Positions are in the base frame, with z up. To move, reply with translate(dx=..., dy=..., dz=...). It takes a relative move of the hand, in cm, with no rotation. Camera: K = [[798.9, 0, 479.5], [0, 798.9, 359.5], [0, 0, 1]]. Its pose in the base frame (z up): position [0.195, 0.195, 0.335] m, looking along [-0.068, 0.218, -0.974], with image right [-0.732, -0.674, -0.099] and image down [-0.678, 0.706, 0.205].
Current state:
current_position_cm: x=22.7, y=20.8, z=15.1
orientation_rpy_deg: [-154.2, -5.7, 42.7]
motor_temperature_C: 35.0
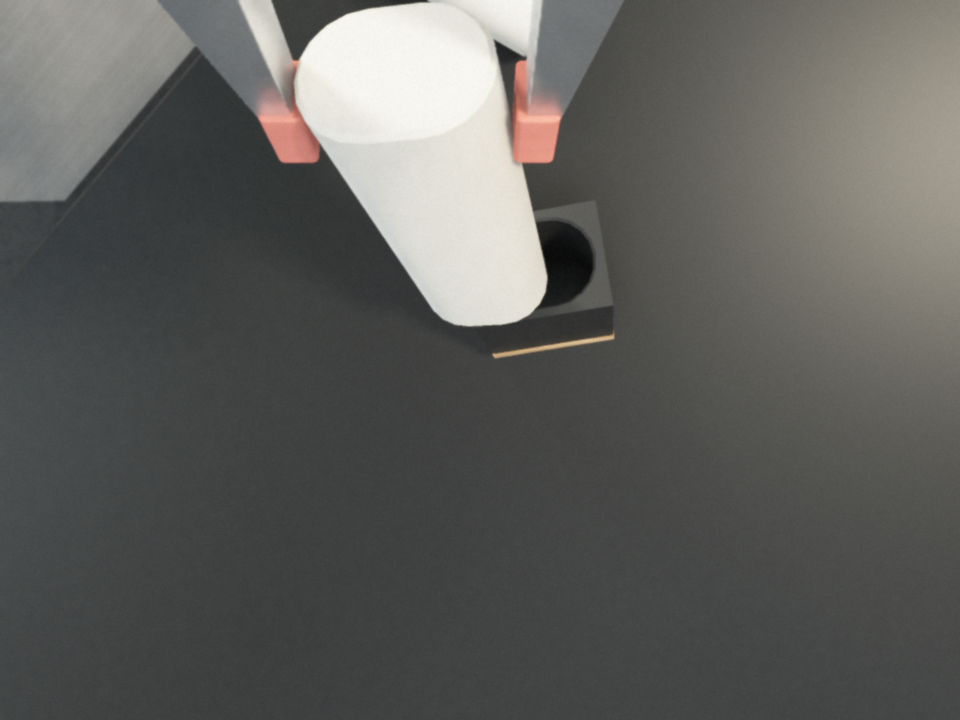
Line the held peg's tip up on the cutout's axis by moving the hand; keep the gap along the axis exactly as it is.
translate(dx=-0.4, dy=-1.7, dz=-0.3)

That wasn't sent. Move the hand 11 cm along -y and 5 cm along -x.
translate(dx=-5.0, dy=-11.0, dz=0.0)

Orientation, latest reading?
[-154.2, -5.7, 42.7]
